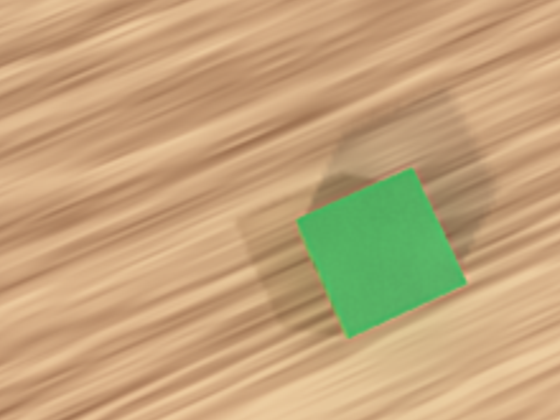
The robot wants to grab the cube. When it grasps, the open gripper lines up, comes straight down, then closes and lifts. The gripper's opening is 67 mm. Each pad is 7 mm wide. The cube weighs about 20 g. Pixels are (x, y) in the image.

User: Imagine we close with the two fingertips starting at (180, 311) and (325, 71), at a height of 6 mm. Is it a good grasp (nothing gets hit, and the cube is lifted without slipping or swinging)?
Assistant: No.
